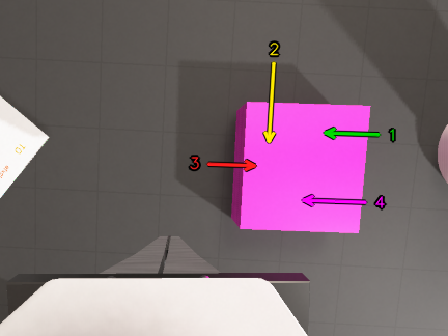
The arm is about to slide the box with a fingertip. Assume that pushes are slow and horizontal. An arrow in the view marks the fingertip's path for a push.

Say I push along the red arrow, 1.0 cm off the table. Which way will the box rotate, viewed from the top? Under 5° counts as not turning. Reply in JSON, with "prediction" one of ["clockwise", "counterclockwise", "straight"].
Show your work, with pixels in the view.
The push goes from (208, 164) to (254, 165).
In the view, it goes mostly right.
The center of mass is at (293, 167).
The push's line passes through the center of mass.
Pushing right, through the center of mass, slides it with almost no turn.
Answer: {"prediction": "straight"}
